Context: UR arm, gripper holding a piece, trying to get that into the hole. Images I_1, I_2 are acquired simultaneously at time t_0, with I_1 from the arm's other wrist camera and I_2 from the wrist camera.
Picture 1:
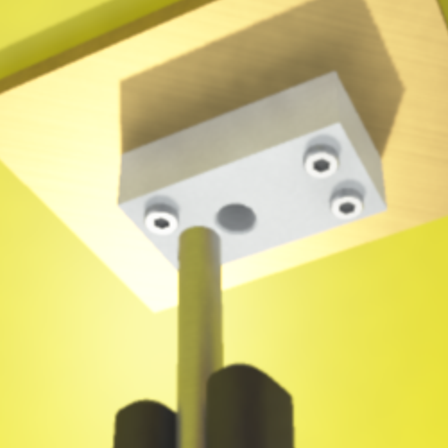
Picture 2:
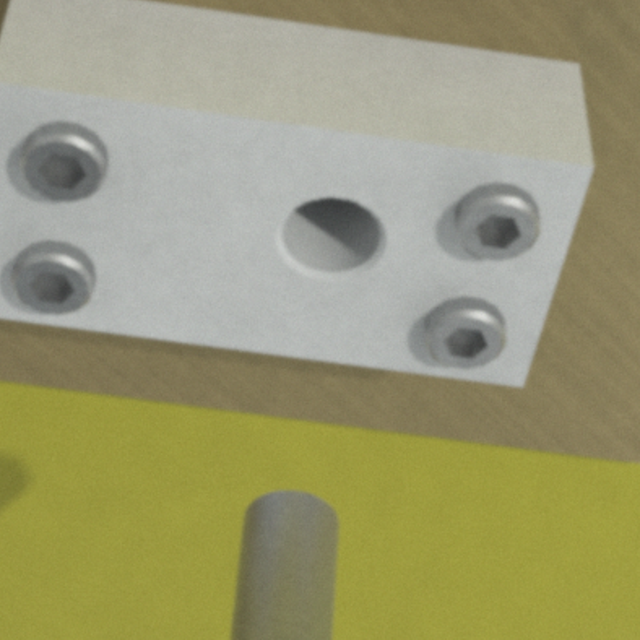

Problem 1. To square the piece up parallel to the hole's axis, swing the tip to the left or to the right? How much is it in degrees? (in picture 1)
1 deg right

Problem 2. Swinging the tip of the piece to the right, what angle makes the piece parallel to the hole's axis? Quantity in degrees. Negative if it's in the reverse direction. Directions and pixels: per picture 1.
+1

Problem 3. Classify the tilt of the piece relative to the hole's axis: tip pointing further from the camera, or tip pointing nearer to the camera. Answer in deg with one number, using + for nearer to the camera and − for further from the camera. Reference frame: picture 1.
-1

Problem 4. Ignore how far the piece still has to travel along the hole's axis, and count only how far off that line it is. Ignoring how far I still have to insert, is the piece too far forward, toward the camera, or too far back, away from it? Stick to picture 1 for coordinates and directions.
It's too far forward.

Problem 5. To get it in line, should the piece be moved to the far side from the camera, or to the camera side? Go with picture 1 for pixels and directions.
To the far side from the camera, 11 mm.

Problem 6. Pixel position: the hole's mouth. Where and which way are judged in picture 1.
(236, 219)

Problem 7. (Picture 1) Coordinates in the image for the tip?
(199, 240)

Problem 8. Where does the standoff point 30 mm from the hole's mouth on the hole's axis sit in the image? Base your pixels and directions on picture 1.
(237, 362)

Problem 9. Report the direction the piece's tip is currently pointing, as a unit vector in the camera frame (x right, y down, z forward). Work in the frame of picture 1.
[-0.09, -0.85, 0.52]

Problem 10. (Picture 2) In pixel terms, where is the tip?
(291, 522)

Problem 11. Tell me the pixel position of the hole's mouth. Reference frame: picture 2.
(331, 239)

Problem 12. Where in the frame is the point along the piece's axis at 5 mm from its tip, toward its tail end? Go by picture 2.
(286, 581)

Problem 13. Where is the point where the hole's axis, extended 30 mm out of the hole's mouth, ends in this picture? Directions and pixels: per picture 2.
(320, 581)

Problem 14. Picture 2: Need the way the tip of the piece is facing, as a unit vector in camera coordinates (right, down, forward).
[0.06, -0.63, 0.77]

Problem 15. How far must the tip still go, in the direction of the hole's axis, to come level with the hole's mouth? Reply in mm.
15 mm

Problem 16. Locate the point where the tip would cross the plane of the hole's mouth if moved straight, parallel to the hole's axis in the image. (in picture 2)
(298, 365)

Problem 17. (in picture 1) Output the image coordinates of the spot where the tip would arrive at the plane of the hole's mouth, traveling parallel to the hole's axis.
(201, 169)
